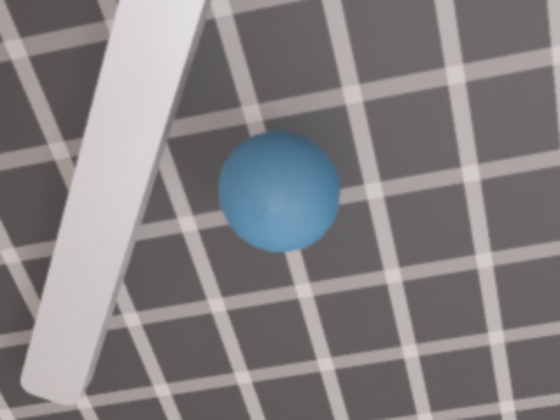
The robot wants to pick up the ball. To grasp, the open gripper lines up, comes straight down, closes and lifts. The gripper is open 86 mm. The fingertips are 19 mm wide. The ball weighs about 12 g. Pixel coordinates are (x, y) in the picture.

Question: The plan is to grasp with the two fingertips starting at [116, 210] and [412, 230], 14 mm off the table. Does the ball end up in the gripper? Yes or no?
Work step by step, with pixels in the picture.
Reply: Way in: clear.
The fingers overlap it by 19 mm from their tips.
Width at the pads: 33 mm
Once gripped, the pads press on it head-on.
Weight: about 12 g
Center of mass: [280, 192], 9 mm horizontally from the middle of where it's gripped
The pads can hold that.
Answer: Yes
